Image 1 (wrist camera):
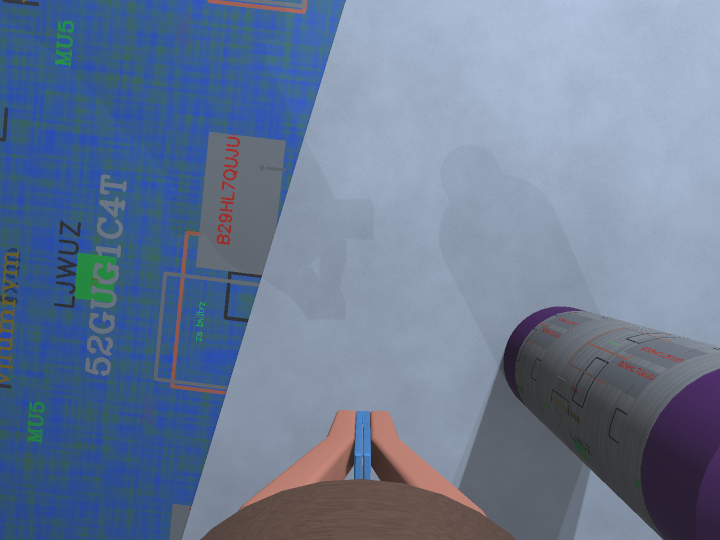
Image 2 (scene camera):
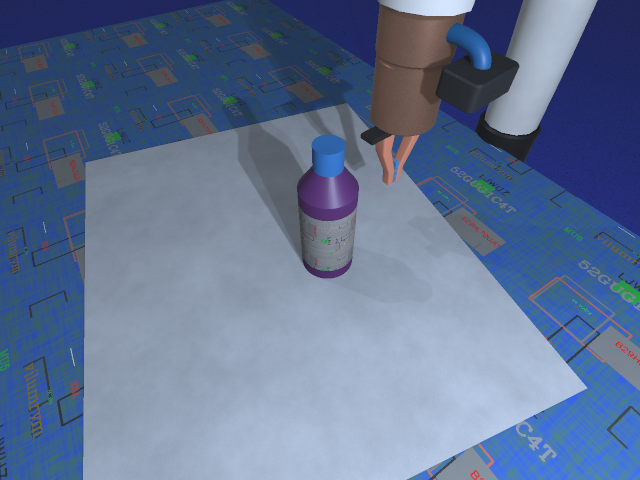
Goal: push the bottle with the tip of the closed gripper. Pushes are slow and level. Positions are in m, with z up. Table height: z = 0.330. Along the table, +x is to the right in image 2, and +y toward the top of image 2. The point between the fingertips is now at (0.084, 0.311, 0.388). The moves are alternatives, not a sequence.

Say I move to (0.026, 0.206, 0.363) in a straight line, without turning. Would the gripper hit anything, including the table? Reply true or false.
true

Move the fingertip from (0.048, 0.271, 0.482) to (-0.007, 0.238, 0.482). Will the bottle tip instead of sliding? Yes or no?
Yes
